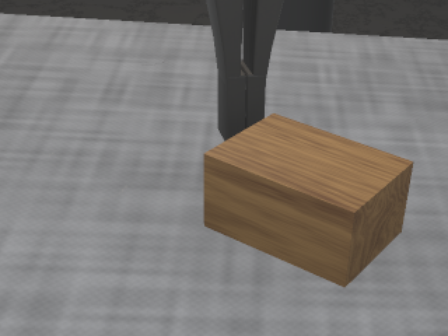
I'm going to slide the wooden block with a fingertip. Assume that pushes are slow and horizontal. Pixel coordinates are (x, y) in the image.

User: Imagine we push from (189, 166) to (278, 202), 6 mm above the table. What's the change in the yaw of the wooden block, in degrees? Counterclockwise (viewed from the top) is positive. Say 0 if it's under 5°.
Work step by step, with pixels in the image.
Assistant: In the image, it goes mostly right.
The center of mass is at (306, 194). Projected to the push's height, it's at (305, 213).
The push's line passes through the center of mass.
Pushing right, through the center of mass, slides it with almost no turn.
Answer: 0
